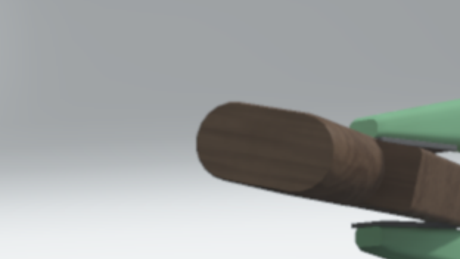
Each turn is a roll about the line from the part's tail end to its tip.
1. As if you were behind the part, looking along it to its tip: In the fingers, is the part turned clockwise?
no
